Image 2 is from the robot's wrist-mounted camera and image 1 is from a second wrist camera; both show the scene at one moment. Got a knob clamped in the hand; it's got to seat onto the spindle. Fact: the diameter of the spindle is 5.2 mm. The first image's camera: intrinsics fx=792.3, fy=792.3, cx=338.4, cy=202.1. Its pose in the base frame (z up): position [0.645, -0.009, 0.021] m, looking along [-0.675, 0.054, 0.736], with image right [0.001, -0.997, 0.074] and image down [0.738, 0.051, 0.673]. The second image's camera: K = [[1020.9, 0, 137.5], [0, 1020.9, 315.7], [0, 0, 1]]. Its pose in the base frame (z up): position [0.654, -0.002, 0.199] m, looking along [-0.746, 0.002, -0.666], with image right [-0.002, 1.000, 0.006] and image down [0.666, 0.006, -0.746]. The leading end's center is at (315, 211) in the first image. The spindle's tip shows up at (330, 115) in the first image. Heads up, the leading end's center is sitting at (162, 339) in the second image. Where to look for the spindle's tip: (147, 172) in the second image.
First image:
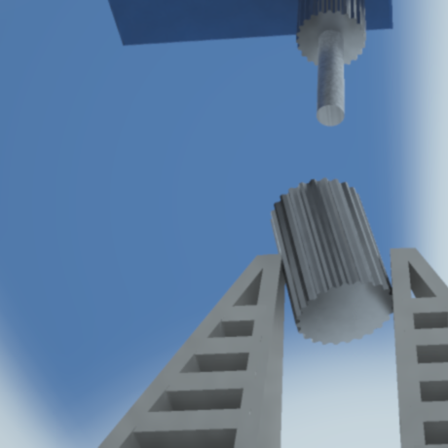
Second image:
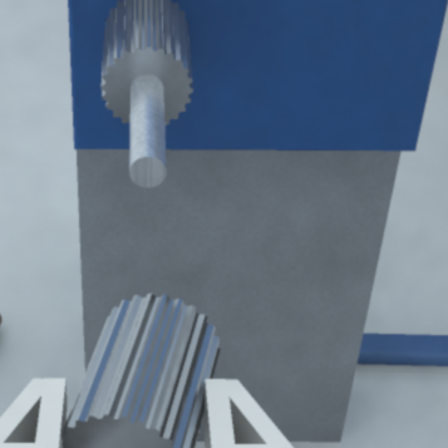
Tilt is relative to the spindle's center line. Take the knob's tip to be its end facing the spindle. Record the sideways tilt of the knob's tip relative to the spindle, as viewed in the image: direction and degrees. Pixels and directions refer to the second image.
Right, 13°

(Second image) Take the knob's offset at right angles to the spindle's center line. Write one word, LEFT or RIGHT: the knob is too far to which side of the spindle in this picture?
RIGHT

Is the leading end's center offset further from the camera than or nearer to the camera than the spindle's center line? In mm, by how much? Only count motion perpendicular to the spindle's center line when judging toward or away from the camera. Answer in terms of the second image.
Further, 5.4 mm
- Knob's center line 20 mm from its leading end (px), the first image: (346, 313)
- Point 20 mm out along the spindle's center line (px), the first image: (329, 194)
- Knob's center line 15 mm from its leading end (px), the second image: (133, 427)
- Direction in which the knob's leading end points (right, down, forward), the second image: [0.23, -0.64, 0.73]
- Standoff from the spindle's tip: 28.5 mm
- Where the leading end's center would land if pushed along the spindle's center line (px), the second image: (159, 203)
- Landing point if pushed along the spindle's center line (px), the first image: (318, 93)

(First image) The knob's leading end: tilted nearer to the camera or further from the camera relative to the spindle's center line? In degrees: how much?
Further, 1°
